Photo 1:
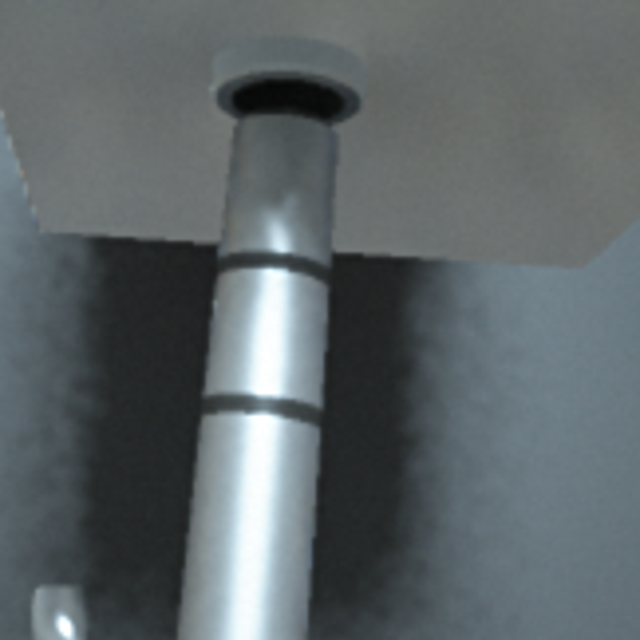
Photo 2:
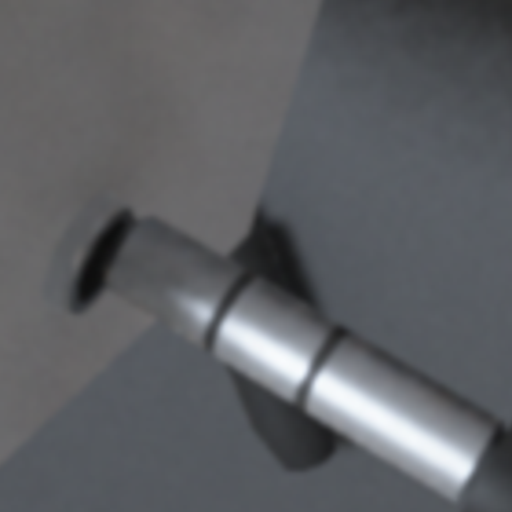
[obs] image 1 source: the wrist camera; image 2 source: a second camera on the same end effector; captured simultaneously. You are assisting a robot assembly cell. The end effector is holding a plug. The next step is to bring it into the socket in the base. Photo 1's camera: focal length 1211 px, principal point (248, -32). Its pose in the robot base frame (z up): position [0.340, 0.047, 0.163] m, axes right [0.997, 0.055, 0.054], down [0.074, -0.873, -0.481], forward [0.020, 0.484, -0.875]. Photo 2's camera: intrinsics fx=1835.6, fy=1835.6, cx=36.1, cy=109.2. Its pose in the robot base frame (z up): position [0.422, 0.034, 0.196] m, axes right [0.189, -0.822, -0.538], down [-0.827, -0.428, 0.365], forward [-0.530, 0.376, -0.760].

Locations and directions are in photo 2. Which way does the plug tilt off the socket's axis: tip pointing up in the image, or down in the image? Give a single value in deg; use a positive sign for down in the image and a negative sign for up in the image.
-2

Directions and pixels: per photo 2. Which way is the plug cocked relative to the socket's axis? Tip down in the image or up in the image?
up

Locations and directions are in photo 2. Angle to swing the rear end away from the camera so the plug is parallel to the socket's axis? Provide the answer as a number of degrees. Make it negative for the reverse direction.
-1

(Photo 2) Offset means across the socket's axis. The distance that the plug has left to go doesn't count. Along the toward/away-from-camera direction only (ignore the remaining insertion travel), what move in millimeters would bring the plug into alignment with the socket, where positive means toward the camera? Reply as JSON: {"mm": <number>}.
{"mm": 1.8}

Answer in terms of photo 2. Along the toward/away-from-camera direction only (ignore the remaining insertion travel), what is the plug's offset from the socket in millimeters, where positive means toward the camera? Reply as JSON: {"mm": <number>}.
{"mm": -1.8}

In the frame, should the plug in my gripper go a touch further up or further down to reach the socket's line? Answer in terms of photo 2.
down

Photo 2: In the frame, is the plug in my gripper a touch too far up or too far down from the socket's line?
up

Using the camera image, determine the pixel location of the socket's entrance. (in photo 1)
(287, 101)

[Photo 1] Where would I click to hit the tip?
(286, 120)

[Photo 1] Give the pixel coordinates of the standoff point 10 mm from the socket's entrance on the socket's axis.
(280, 270)

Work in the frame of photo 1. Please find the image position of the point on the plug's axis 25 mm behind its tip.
(246, 582)

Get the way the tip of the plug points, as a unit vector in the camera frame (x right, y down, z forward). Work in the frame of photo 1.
[0.10, -0.86, 0.49]

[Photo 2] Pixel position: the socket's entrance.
(101, 261)

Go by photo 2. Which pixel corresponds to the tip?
(122, 247)

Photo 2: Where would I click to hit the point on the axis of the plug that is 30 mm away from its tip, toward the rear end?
(492, 468)

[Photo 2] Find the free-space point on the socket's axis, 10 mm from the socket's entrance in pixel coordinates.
(221, 327)

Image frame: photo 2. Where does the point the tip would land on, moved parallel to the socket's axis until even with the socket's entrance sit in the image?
(119, 245)

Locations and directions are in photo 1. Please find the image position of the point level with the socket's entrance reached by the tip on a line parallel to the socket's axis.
(287, 117)
